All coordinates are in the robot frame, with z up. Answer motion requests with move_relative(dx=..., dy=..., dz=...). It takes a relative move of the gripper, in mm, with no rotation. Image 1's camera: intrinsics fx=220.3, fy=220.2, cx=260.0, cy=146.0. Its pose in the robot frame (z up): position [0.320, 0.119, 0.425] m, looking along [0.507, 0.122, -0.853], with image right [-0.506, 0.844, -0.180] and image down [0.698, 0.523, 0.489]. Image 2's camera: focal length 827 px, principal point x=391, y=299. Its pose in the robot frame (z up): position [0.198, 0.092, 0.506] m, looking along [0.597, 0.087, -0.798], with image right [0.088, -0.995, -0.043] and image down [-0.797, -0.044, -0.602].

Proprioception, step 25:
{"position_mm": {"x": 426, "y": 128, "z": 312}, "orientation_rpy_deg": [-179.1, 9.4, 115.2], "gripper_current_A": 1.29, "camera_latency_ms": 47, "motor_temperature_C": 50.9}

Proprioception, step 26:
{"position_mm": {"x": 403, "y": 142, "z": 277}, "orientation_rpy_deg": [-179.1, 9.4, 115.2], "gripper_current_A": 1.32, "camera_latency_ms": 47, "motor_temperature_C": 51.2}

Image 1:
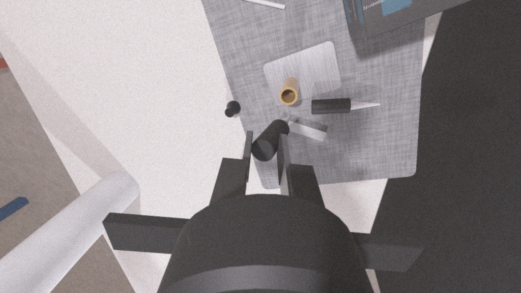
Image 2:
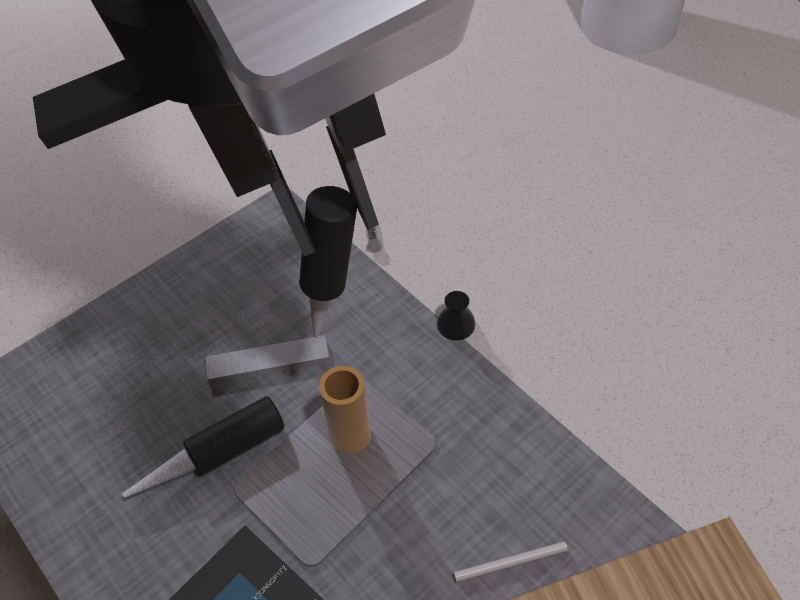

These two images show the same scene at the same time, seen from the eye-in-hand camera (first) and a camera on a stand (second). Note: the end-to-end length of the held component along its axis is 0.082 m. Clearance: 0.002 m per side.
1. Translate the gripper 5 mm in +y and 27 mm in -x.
move_relative(dx=-27, dy=5, dz=0)

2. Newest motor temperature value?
51.2 C

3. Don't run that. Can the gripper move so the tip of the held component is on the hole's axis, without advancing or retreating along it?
move_relative(dx=-11, dy=-11, dz=0)

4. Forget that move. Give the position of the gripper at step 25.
{"x": 426, "y": 128, "z": 312}
